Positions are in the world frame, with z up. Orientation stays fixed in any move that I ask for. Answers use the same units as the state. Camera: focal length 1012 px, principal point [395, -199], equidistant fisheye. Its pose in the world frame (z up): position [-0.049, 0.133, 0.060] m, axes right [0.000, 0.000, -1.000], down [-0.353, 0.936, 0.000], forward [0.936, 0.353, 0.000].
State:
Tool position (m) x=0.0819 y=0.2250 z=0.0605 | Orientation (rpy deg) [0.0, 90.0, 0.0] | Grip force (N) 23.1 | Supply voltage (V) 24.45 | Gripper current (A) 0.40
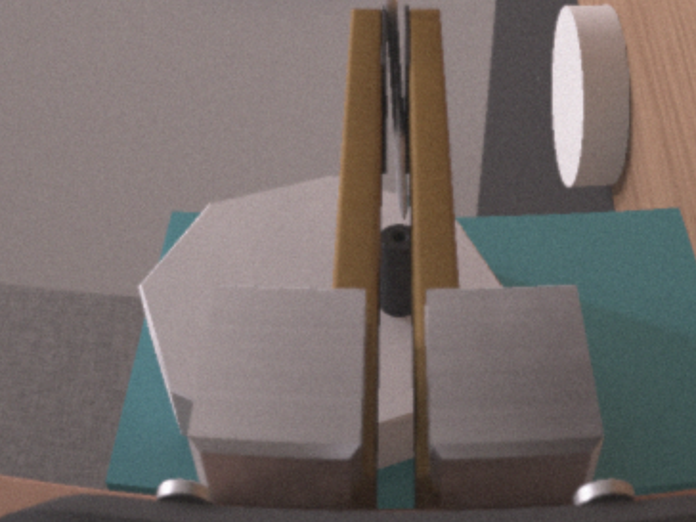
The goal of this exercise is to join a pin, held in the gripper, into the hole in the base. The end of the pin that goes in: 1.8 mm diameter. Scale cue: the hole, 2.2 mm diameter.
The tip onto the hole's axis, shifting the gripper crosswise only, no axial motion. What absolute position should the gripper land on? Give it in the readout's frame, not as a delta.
x=0.0804 y=0.2250 z=0.0613

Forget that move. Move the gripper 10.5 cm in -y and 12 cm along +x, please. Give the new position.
x=0.2019 y=0.1200 z=0.0605
